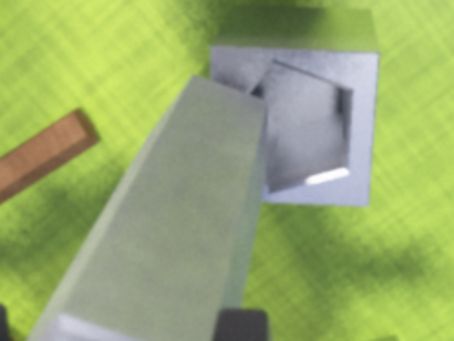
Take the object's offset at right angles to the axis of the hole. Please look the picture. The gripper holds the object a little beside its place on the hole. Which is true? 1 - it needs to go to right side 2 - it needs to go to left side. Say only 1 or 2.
1
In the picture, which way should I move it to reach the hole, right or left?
right
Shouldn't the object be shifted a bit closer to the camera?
Yes
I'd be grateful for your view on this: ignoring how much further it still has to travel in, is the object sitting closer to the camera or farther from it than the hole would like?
farther
